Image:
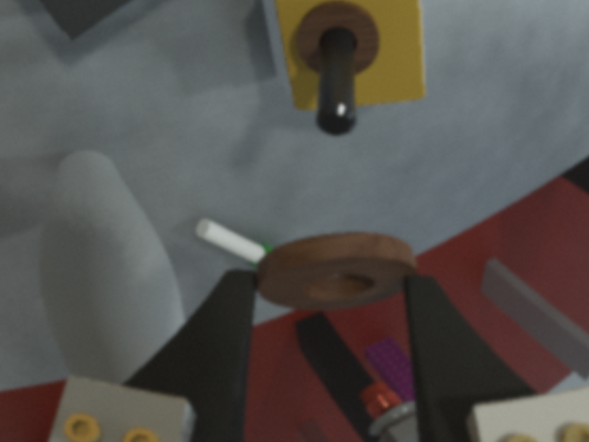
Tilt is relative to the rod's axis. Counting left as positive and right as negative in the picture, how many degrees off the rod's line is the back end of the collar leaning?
-8°
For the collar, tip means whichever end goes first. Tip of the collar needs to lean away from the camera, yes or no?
Yes
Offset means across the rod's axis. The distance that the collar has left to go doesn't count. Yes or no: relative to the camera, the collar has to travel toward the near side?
No
